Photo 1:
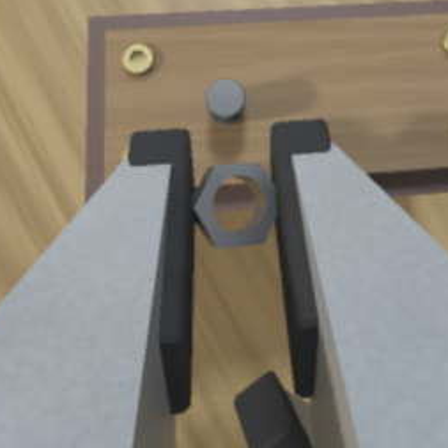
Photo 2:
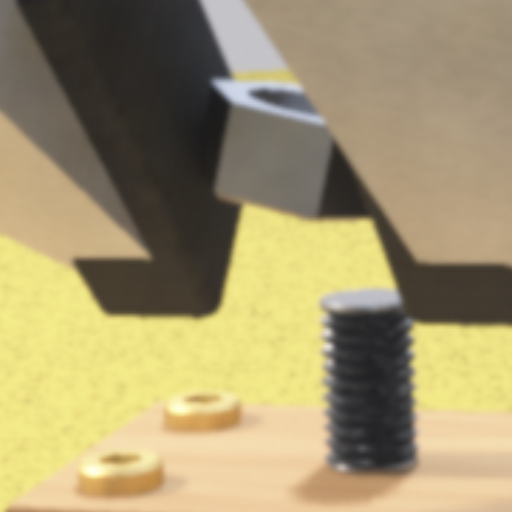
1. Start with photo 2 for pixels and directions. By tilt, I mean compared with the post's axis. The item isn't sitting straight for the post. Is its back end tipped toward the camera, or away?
Toward
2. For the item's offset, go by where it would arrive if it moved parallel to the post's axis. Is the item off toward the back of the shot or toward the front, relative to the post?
Toward the front
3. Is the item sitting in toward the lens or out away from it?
in
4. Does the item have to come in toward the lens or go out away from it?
out
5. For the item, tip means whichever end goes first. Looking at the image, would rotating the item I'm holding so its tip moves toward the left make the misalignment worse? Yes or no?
Yes
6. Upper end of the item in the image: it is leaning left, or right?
right
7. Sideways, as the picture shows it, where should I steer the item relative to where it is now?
Further right
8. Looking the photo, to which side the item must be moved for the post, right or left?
Right
